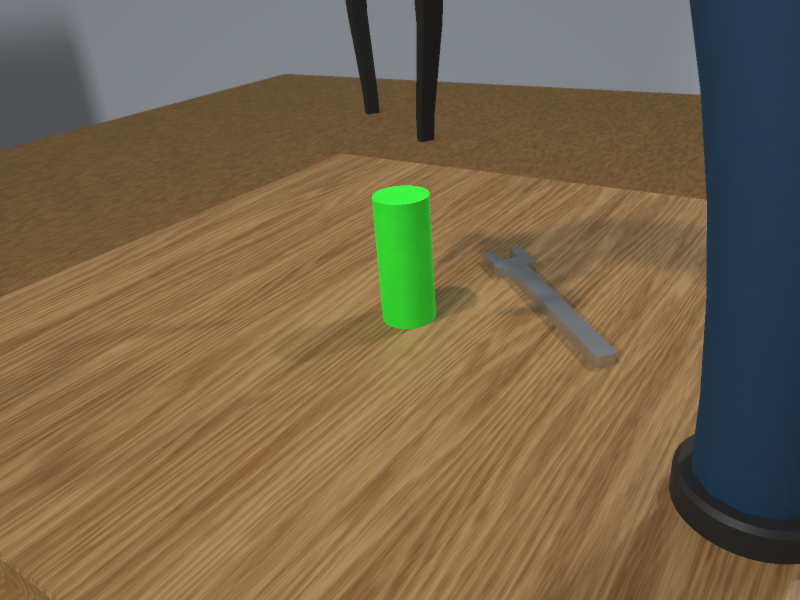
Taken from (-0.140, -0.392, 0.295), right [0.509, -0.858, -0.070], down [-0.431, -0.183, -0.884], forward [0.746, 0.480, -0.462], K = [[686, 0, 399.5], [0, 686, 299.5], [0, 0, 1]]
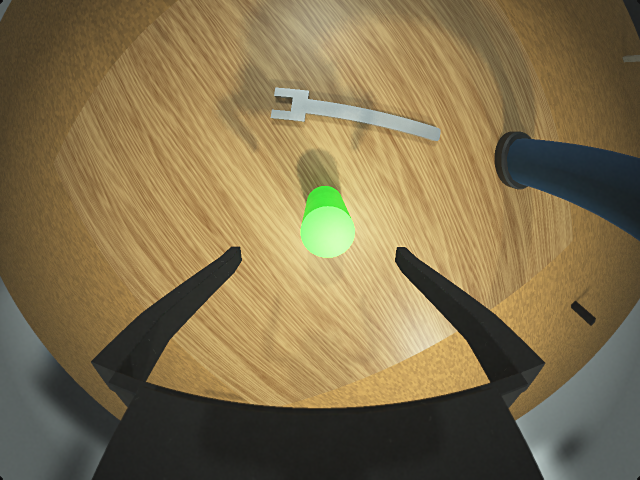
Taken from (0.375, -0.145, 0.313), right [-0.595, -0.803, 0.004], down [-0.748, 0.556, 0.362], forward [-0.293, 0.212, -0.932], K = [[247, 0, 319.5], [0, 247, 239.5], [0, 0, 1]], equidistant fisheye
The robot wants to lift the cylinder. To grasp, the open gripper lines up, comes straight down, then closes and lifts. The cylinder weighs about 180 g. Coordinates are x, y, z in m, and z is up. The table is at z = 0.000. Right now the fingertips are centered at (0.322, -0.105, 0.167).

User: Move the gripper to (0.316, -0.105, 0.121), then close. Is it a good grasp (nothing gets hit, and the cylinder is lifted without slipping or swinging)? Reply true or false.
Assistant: false
